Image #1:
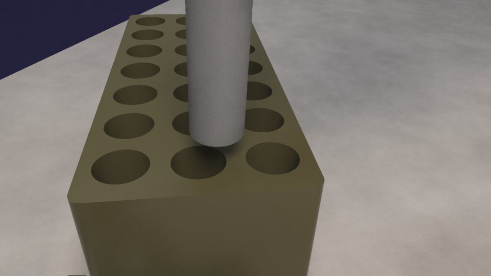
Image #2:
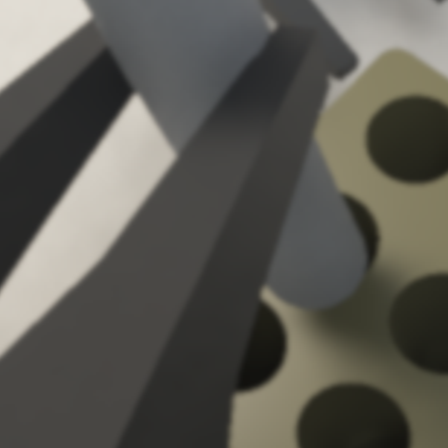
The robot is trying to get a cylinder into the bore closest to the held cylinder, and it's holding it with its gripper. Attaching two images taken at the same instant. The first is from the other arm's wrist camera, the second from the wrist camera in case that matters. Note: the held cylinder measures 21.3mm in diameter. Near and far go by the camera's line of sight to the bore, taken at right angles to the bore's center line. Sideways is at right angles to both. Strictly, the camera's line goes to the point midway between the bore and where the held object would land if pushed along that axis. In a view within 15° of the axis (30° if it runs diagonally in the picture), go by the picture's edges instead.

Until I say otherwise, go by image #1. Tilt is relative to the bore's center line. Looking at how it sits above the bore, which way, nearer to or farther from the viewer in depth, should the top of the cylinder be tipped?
Away from the viewer
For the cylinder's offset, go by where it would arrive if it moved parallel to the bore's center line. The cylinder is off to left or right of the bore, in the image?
Right
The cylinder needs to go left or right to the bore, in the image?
Left
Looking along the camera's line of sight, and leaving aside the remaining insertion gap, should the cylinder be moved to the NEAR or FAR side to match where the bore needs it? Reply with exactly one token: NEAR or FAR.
NEAR
